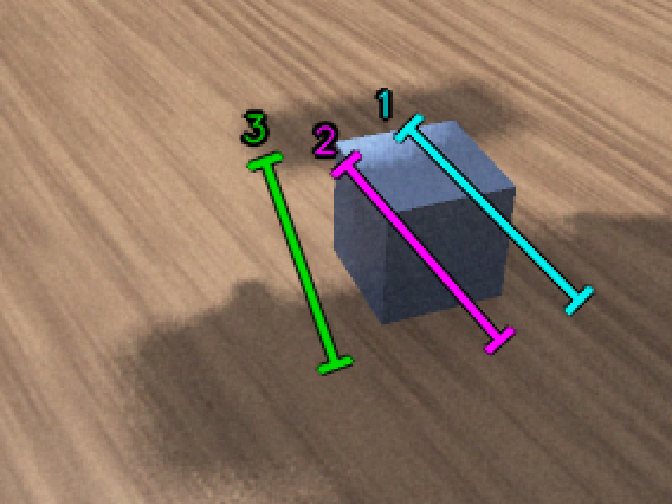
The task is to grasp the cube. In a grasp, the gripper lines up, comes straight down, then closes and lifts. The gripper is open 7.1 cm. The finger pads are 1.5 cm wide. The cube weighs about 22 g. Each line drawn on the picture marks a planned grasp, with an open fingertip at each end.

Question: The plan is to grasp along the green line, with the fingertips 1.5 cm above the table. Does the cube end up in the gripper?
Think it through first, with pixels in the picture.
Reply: Open fingertips: (265, 161) and (335, 364)
Way in: clear.
Between the pads: nothing. They close 0.5 cm to the side of it.
Answer: No.
